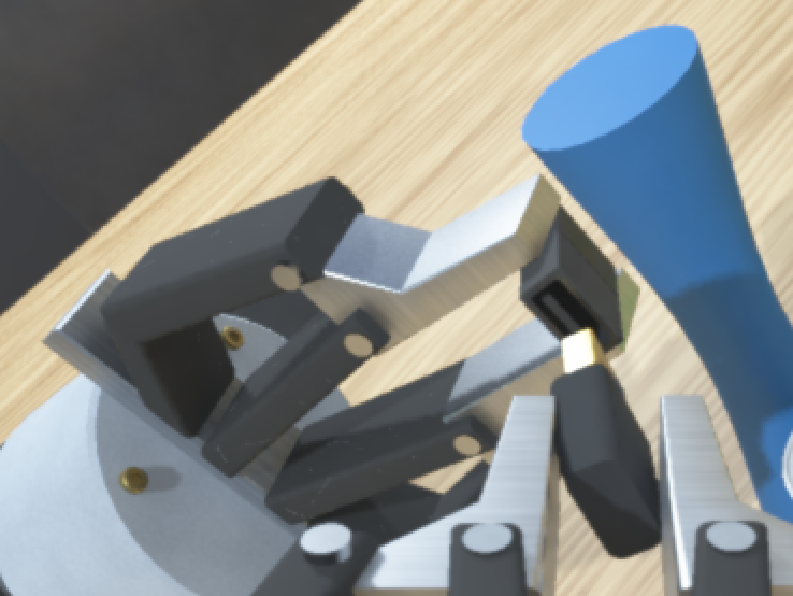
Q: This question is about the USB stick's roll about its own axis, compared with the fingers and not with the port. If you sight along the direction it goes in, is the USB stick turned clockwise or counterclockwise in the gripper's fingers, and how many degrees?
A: Counterclockwise, 24.1 degrees
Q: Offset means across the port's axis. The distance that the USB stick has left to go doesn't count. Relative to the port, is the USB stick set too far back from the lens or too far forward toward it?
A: Too far back from the lens, 3.8 mm.
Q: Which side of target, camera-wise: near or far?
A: Far.
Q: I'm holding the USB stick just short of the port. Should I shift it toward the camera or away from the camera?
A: I should shift it toward the camera.
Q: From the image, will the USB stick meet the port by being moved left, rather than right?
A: Yes
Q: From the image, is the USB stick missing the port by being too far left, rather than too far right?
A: No
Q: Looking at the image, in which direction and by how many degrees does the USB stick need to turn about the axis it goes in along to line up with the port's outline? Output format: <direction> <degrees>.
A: counterclockwise 13.8
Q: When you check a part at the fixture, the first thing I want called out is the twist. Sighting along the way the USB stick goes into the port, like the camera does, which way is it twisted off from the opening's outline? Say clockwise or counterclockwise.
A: clockwise
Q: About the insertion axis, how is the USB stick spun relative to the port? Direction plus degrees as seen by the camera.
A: CW 13.8°
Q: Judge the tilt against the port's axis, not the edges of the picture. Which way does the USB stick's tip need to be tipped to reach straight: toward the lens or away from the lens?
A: Away from the lens, by 3.2°.
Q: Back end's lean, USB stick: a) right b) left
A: a
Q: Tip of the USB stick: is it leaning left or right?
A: Left.
